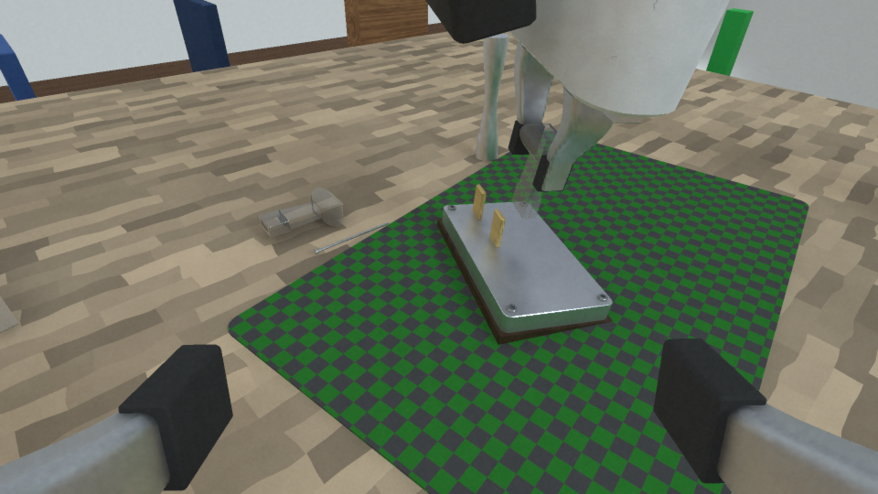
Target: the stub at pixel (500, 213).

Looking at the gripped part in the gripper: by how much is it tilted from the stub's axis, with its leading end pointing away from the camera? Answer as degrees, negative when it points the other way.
7
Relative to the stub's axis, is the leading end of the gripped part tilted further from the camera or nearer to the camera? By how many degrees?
Further, 7°
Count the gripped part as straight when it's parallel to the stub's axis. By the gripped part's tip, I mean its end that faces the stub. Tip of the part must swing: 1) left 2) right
2
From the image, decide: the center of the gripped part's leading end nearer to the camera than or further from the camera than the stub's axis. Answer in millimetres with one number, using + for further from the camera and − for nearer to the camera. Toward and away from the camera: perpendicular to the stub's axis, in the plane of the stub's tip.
8.3
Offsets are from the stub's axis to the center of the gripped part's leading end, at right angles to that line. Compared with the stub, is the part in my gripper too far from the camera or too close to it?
It's too far from the camera.
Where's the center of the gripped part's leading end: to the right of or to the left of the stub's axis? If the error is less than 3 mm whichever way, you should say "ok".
Right
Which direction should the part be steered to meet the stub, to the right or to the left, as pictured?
It should be steered to the left.
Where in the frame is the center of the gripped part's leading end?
(523, 209)
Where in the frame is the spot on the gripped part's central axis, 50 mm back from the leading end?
(546, 137)
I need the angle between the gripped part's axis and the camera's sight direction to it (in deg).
56°
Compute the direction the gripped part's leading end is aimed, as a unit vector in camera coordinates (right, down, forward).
[-0.14, 0.73, 0.66]
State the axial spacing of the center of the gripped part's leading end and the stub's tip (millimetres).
1.4 mm
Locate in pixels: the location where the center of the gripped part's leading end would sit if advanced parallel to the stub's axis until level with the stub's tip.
(522, 211)
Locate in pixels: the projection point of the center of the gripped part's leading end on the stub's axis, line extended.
(500, 211)
